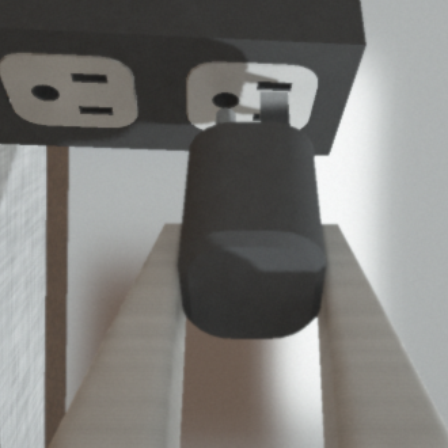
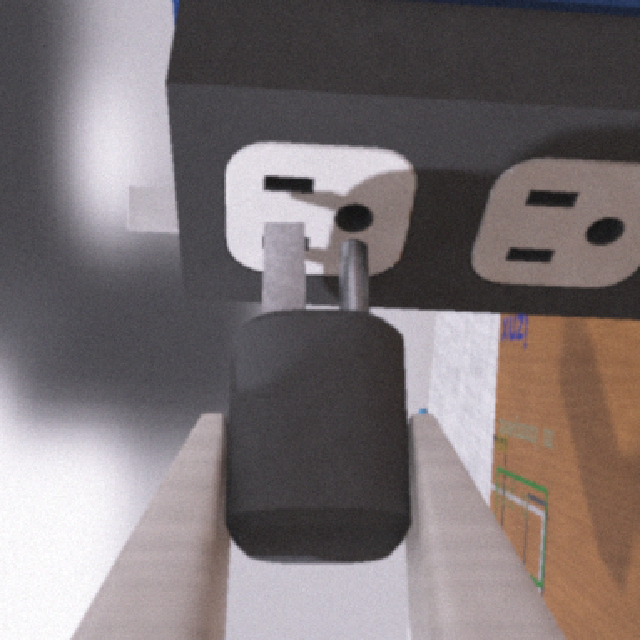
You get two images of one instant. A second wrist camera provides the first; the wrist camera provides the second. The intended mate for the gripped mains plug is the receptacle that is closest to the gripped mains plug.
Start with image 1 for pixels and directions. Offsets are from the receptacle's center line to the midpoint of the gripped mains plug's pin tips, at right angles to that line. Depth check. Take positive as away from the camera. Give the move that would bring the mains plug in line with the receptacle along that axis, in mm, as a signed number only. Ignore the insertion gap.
+1.6
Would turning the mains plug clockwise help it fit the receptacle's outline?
Yes.
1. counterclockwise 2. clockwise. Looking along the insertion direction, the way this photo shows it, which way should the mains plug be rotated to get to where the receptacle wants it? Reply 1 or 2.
2
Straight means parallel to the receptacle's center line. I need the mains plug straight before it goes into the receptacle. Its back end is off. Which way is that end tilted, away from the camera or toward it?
Toward the camera.
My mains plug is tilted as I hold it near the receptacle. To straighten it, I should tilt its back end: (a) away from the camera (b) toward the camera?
a
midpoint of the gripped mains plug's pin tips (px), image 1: (251, 114)
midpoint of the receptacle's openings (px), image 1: (250, 101)
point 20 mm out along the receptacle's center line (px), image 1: (250, 174)
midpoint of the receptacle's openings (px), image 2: (318, 216)
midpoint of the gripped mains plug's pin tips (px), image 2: (317, 244)
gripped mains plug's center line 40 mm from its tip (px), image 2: (317, 481)
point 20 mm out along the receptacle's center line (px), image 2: (318, 308)
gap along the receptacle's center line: 4.9 mm
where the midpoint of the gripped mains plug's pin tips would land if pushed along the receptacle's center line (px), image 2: (317, 223)
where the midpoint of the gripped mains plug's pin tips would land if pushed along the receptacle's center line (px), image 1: (250, 97)
